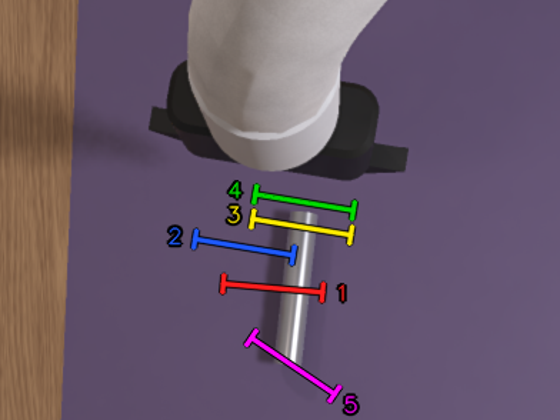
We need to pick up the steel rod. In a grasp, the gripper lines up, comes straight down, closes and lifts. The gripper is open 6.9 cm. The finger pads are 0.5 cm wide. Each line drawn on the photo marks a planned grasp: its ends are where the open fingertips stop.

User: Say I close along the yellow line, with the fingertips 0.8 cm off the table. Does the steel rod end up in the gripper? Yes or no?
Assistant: Yes
